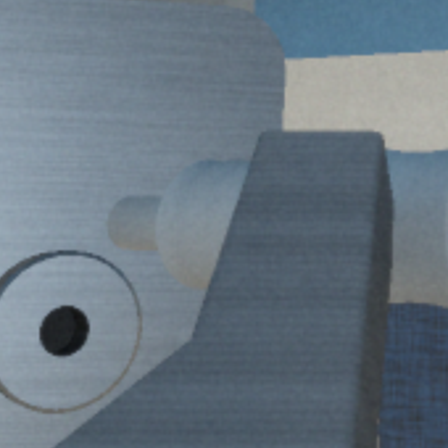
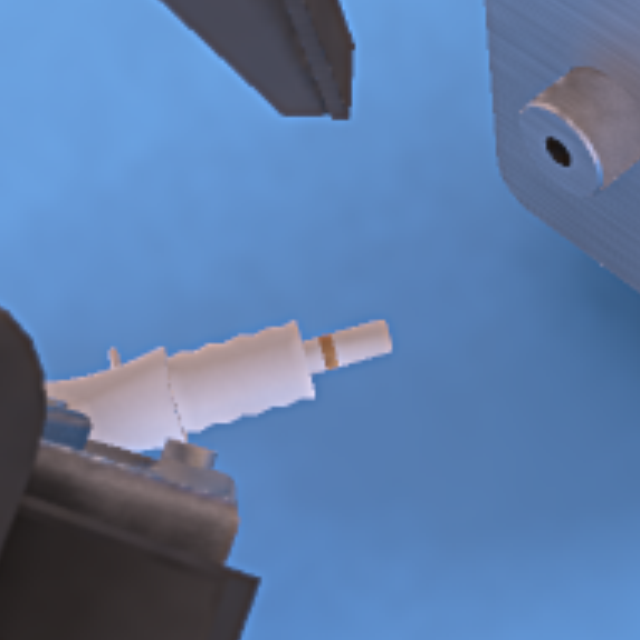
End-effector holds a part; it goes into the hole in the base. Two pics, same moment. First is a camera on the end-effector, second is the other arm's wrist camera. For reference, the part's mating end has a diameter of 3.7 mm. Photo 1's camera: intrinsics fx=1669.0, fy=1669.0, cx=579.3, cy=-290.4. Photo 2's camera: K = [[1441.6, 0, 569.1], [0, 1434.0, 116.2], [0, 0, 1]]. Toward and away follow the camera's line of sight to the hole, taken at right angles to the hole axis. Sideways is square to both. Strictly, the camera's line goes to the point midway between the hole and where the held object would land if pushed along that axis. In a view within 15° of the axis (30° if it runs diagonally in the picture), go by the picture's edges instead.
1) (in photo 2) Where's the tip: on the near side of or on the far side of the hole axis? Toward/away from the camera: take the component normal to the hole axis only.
far side
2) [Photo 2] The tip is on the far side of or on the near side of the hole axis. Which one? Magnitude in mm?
far side, 7.1 mm
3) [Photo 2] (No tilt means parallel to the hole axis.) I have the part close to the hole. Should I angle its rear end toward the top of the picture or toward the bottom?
Bottom
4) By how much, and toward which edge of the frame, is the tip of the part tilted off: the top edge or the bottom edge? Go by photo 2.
23° toward the bottom edge
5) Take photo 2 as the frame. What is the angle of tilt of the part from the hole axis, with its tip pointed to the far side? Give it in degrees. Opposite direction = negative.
-14
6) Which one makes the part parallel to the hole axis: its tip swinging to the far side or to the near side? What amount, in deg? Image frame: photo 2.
far side, 14°
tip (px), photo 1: (127, 222)
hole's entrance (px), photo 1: (64, 331)
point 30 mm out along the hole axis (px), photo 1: (120, 344)
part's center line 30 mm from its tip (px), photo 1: (418, 226)
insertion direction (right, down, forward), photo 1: [-0.40, 0.29, 0.87]
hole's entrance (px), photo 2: (558, 151)
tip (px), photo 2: (388, 335)
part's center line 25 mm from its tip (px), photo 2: (157, 400)
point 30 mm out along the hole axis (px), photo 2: (358, 309)
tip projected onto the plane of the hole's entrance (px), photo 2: (558, 196)
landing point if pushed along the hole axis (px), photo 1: (77, 230)
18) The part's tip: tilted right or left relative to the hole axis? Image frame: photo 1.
left
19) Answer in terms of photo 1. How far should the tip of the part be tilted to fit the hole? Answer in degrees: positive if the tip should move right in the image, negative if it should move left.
+27°
